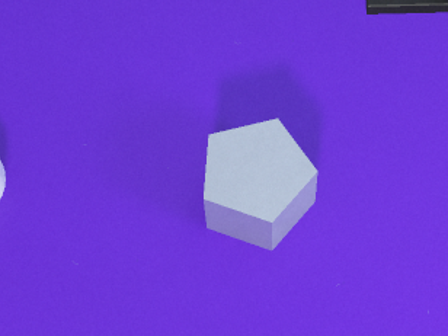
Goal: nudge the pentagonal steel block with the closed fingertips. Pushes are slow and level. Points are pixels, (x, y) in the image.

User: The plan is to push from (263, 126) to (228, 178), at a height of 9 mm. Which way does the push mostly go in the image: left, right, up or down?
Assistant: down

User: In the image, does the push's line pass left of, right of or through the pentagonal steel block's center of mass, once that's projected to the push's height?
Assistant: Left of it

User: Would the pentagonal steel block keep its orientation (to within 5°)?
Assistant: No.
